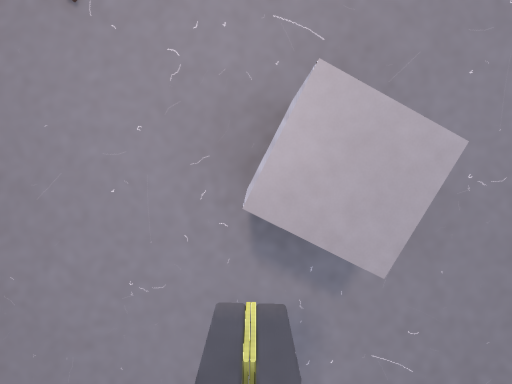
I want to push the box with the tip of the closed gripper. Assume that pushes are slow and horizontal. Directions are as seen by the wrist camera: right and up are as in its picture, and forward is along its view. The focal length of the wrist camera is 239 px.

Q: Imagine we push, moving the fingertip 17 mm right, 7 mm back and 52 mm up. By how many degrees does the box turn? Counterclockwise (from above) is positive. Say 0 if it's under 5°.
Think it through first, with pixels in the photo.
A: The push goes from (250, 315) to (292, 197).
In the photo, it goes mostly up.
The center of mass is at (329, 171). Projected to the push's height, it's at (344, 174).
The push's line passes left of the center of mass.
Pushing up, left of the center of mass, turns it clockwise.
Answer: -8
